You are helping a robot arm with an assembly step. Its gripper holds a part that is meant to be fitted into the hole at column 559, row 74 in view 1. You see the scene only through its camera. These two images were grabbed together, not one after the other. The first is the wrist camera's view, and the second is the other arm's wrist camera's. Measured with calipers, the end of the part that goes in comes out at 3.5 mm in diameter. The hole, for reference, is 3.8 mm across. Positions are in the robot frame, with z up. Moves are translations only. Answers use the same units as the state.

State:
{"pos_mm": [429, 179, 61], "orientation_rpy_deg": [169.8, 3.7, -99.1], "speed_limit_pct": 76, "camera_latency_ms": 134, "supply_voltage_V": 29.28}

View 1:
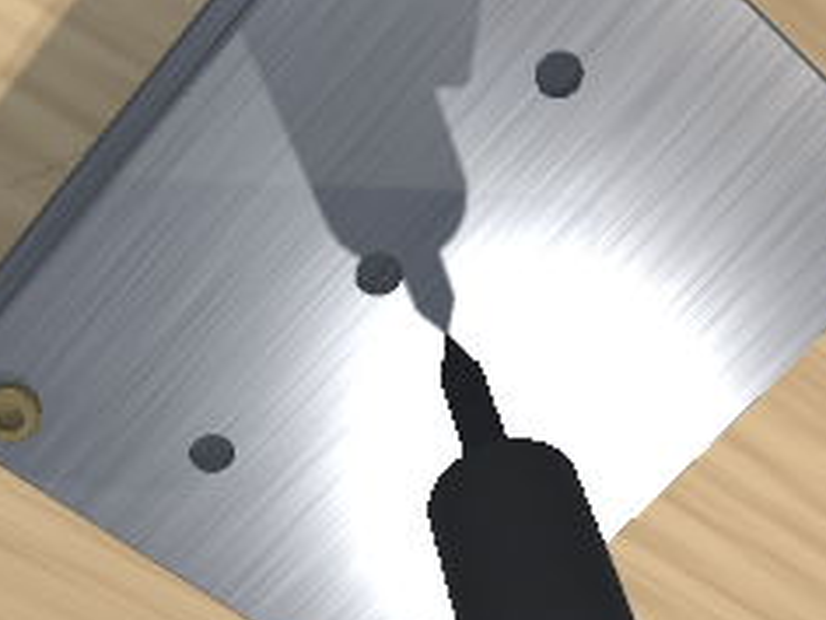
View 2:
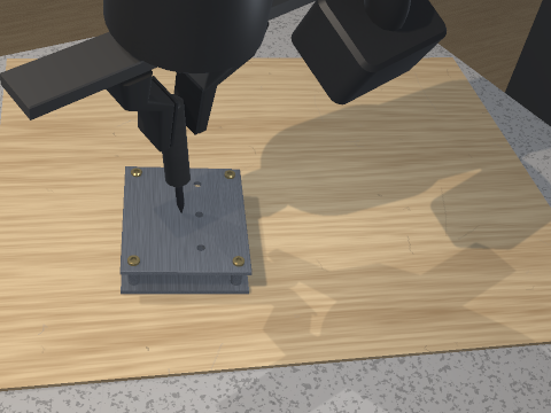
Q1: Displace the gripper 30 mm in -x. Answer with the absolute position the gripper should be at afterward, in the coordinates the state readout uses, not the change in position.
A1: [399, 179, 61]
